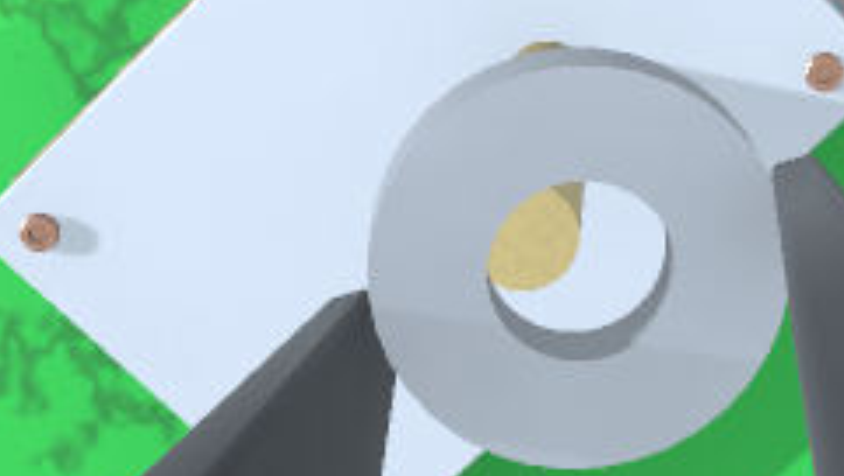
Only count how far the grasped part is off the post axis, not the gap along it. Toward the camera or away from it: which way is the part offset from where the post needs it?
Toward
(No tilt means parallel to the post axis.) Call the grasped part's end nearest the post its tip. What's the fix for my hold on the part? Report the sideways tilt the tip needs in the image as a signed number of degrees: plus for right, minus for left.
5.9°
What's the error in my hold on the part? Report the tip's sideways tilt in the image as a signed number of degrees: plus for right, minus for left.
-5.9°
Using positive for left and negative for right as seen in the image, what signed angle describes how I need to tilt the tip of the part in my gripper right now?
-5.9°
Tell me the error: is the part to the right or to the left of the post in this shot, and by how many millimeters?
To the right, 4.2 millimeters
